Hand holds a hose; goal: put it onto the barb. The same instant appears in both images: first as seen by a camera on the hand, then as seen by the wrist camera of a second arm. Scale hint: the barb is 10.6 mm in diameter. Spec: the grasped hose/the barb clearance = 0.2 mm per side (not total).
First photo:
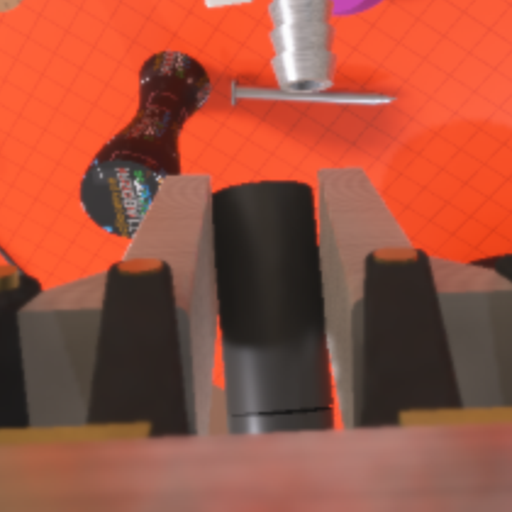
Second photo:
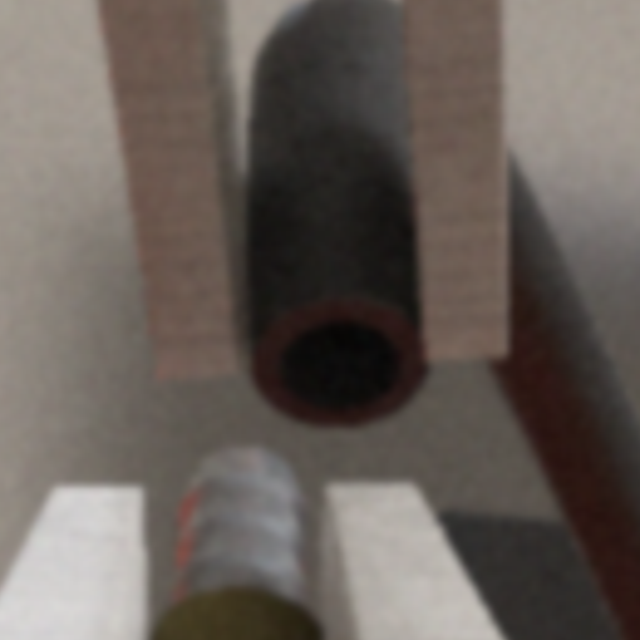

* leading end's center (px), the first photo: [261, 191]
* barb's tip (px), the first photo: [306, 85]
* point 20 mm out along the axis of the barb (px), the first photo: [314, 211]
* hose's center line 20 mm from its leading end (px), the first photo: [272, 318]
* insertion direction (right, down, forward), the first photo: [-0.06, -0.99, 0.15]
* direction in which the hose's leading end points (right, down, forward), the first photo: [-0.09, -0.98, 0.18]
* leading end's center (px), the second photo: [340, 366]
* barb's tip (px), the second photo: [244, 483]
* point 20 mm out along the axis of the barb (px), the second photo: [249, 327]
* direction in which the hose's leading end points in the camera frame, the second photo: [0.01, 0.75, -0.66]
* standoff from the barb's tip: 16 mm
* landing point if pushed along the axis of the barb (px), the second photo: [341, 493]
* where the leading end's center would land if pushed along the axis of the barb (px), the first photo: [255, 92]
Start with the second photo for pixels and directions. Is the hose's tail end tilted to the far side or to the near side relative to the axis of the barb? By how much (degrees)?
2° to the near side
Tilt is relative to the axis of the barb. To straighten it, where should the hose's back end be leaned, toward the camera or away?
It should be leaned away from the camera.
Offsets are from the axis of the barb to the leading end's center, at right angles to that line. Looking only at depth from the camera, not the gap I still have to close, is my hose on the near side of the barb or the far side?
It's on the far side.
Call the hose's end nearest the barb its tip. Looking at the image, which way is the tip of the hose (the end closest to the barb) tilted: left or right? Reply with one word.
right
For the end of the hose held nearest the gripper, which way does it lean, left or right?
left
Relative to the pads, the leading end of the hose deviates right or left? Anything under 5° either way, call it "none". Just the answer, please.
none
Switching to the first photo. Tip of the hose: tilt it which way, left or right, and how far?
2° to the right
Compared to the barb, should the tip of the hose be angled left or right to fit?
Right.
